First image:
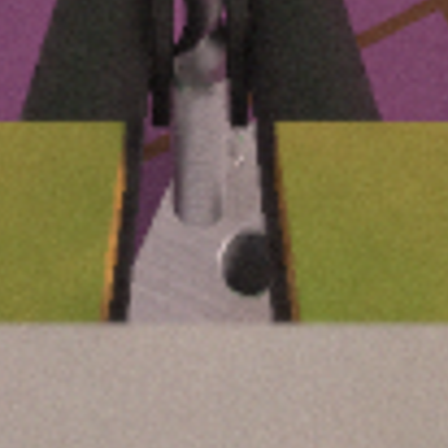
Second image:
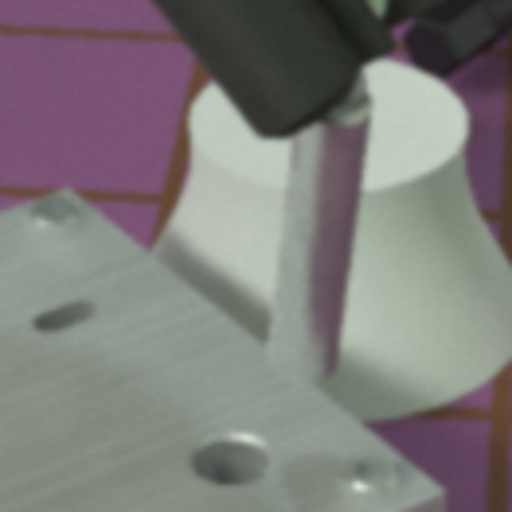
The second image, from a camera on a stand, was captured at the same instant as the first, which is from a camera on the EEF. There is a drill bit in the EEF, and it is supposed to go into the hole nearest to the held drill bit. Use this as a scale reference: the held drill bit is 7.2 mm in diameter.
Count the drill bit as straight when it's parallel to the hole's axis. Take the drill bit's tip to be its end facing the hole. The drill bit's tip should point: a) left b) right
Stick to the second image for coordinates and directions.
b

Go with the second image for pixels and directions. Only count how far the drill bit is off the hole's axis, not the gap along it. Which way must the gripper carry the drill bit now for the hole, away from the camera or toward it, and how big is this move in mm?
Toward the camera, 2.3 mm.

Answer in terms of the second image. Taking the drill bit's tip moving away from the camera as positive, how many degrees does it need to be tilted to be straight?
-11°

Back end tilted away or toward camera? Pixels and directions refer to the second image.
toward

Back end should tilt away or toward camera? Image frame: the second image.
away

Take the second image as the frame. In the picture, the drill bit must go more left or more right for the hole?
More left

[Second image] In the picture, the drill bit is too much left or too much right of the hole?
Too much right
